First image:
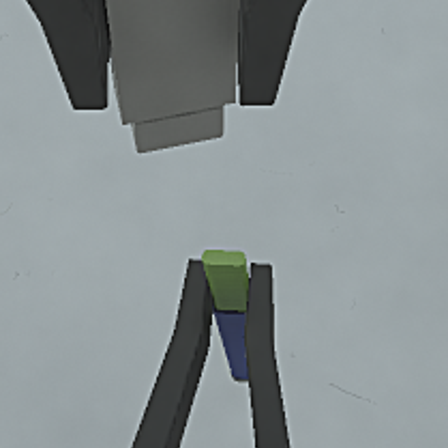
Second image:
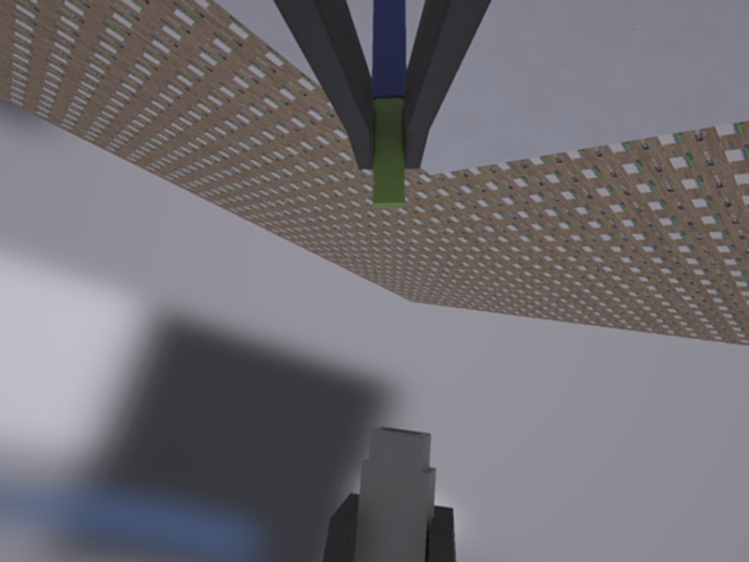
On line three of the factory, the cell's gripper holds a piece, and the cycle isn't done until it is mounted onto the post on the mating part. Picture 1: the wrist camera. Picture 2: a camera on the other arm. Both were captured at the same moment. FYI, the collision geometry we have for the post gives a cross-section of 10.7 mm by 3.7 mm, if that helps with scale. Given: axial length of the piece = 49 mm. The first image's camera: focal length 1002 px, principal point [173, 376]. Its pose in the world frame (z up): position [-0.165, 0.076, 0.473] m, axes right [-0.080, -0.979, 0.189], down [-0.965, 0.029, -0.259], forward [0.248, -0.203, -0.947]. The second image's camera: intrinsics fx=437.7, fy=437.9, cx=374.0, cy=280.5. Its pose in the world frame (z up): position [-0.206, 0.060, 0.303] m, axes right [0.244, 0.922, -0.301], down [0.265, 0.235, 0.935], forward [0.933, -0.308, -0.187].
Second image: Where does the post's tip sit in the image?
[388, 205]
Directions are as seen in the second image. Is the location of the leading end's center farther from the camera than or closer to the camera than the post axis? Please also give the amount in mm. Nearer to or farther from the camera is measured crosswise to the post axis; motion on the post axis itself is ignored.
Farther, 0.4 mm
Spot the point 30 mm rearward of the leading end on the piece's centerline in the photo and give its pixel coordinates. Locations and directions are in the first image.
[170, 9]
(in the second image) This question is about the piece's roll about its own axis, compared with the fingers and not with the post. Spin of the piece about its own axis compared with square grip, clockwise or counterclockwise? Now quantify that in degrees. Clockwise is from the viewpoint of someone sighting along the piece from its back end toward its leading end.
Counterclockwise, 12 degrees
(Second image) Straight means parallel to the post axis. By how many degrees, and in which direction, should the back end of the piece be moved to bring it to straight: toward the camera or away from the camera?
8°, toward the camera
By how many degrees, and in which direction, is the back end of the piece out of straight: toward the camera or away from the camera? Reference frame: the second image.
8°, away from the camera
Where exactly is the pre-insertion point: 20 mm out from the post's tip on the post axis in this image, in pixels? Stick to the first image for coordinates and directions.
[217, 228]
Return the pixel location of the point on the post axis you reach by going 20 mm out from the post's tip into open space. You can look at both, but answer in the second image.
[388, 262]
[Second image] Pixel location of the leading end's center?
[401, 431]
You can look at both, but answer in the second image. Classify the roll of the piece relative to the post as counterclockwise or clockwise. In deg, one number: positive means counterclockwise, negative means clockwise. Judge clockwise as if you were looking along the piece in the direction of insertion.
17
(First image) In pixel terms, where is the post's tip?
[223, 257]
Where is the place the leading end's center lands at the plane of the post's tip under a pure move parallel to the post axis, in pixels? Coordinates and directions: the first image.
[209, 254]
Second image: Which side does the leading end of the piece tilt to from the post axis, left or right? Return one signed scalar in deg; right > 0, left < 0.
4
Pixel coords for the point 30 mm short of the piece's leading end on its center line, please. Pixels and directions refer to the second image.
[393, 547]
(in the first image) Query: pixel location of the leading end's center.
[175, 126]
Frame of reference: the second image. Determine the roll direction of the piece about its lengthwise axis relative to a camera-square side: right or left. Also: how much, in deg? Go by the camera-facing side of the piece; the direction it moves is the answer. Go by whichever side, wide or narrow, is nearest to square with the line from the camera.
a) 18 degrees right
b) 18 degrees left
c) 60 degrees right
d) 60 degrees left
b
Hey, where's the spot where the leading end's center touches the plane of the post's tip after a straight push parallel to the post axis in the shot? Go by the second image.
[399, 205]
